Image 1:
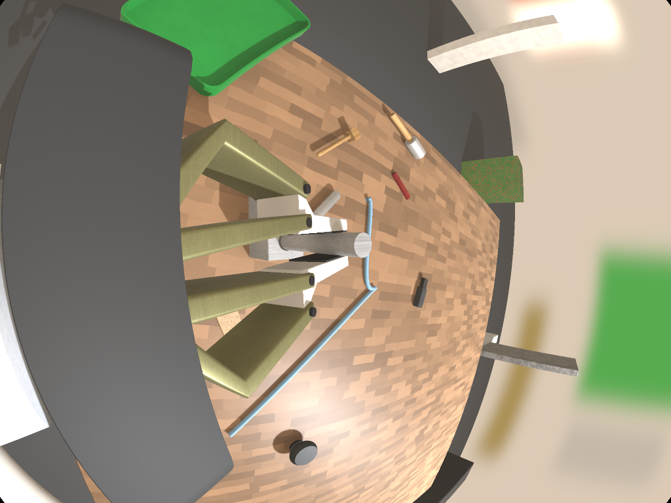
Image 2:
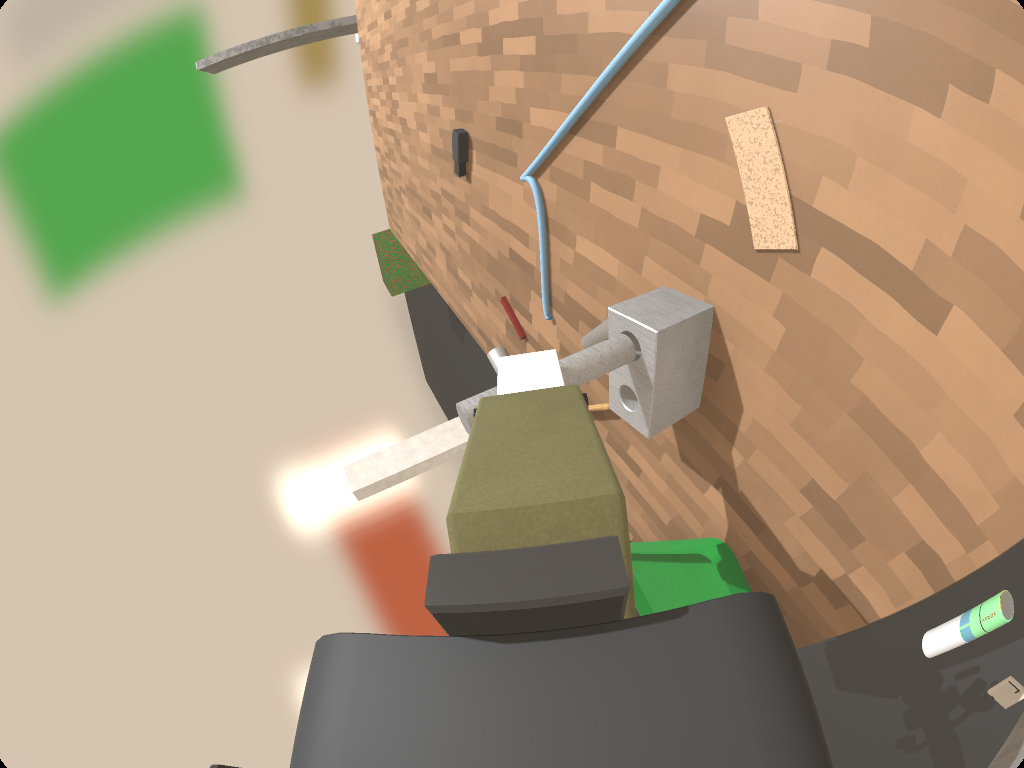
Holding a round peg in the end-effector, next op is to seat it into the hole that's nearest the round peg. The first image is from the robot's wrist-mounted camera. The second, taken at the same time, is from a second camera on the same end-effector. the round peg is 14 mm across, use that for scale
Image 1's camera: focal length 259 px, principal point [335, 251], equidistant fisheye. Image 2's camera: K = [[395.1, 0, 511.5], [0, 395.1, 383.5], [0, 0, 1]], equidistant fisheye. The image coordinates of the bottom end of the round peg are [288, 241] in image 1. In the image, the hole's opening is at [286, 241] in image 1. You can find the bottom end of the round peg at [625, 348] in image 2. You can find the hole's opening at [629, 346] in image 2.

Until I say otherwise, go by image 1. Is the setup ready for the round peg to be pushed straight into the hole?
Yes. It's lined up and straight, so push it straight in.
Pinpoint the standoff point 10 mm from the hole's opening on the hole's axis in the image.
[293, 241]
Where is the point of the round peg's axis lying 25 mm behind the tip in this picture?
[305, 242]
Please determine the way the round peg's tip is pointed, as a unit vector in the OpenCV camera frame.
[-0.64, -0.06, 0.77]
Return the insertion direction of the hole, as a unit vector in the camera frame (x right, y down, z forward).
[-0.64, -0.05, 0.77]
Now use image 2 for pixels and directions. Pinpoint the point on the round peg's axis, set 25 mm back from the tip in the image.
[584, 366]
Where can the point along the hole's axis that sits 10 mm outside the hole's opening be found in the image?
[614, 353]
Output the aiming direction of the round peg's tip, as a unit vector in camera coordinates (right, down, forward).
[0.87, -0.37, 0.32]
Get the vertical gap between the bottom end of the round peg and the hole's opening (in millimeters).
2.7
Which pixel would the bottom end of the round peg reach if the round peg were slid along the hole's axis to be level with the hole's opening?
[629, 346]
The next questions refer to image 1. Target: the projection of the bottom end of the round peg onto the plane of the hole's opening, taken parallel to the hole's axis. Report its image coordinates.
[286, 241]
